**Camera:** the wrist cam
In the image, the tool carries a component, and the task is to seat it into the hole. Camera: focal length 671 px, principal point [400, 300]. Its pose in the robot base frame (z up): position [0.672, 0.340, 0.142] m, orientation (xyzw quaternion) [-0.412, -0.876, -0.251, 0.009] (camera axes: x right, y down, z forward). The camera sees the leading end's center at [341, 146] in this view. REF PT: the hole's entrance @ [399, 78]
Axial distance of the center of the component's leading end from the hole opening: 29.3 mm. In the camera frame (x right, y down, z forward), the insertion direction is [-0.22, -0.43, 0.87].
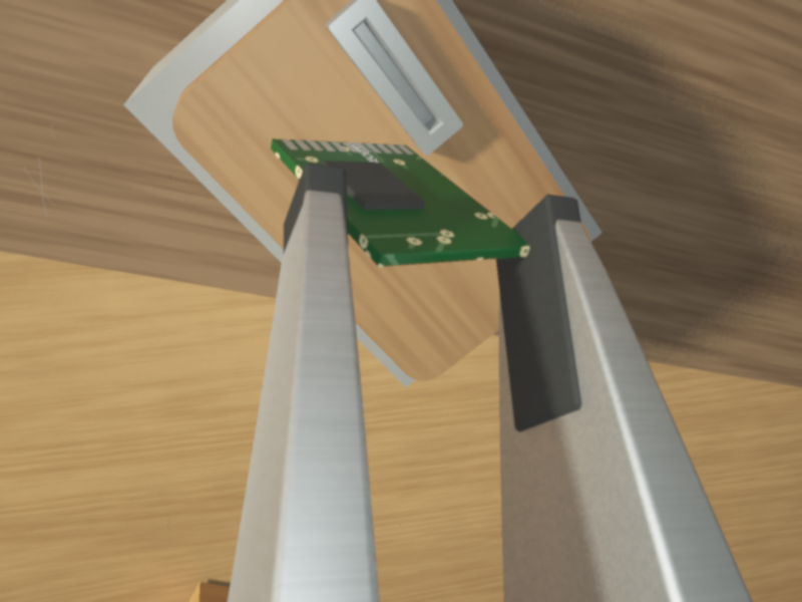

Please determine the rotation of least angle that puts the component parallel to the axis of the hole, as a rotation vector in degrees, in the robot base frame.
[20, 3, 0]
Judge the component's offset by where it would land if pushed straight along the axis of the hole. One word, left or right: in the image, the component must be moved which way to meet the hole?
right
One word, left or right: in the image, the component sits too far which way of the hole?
left
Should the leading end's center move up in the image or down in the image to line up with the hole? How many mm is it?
5.5 mm up
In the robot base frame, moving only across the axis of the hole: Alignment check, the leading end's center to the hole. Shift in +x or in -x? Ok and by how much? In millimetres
14.8 mm -x
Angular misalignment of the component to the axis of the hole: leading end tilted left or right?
left
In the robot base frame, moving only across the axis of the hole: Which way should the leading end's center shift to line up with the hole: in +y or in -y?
+y
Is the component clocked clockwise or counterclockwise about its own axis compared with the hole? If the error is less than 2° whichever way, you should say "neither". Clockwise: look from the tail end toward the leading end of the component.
counterclockwise
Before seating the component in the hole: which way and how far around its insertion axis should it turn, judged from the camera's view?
clockwise 41.2°
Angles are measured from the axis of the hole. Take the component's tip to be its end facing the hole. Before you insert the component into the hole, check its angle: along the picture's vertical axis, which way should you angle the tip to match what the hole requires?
Down
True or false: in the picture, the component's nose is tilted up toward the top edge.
True
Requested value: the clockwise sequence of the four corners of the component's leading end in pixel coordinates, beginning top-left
[271, 138], [405, 144], [403, 153], [269, 148]
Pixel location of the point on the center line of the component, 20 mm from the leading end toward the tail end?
[406, 205]
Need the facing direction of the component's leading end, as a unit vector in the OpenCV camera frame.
[-0.50, -0.55, 0.67]
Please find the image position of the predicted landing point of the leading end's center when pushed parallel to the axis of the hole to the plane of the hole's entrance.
[319, 111]
